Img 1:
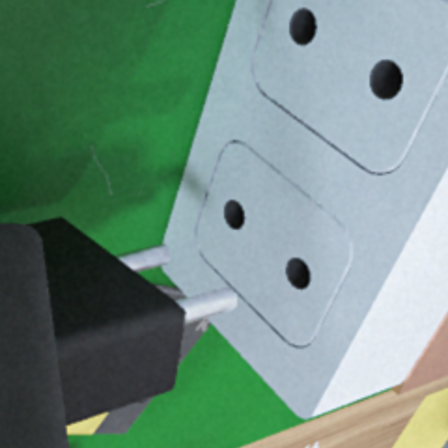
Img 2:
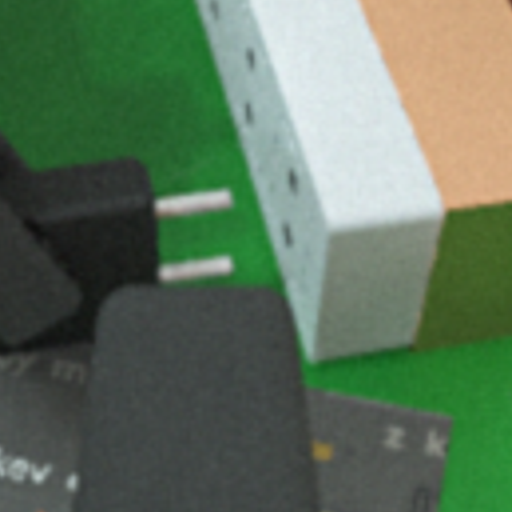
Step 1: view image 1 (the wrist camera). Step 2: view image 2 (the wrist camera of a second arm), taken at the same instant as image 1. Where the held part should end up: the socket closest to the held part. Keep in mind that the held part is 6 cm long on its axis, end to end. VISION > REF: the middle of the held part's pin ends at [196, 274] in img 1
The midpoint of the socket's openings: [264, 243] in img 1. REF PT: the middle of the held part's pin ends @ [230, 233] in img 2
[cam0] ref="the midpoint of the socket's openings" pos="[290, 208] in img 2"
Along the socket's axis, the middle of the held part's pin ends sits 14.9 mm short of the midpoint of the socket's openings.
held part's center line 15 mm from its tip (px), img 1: [132, 292]
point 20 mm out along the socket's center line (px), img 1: [181, 265]
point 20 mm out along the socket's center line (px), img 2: [204, 222]
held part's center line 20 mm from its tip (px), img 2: [142, 246]
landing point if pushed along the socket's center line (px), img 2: [294, 223]
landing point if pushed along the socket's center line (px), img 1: [257, 257]
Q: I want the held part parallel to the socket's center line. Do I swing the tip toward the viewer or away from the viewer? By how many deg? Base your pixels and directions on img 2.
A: 0.1° toward
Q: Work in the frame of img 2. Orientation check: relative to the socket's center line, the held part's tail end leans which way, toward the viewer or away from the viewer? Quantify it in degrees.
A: 0.1° toward
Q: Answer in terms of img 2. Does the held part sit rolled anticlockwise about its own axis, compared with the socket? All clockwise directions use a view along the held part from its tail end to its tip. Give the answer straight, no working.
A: yes
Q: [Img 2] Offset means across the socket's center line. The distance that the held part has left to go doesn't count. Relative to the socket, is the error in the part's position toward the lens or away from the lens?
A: Toward the lens
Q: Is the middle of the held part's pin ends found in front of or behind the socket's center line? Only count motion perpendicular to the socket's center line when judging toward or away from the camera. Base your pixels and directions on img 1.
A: behind
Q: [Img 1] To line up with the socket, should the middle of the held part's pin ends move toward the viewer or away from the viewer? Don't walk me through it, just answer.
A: toward
